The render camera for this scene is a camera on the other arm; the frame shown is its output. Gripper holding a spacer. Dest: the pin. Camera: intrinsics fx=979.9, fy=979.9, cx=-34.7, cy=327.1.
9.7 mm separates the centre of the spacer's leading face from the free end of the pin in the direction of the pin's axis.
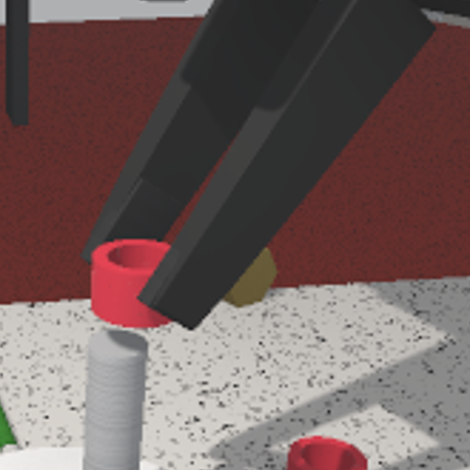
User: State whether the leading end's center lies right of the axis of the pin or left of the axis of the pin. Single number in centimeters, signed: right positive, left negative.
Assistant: 0.44

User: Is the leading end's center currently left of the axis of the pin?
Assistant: No

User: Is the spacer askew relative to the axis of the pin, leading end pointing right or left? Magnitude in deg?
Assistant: 0 degrees
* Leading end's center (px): (136, 308)
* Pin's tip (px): (118, 343)
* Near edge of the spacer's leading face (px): (135, 328)
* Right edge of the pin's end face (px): (148, 344)
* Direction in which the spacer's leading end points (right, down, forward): [0.02, 0.89, 0.45]
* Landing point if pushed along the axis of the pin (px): (134, 339)
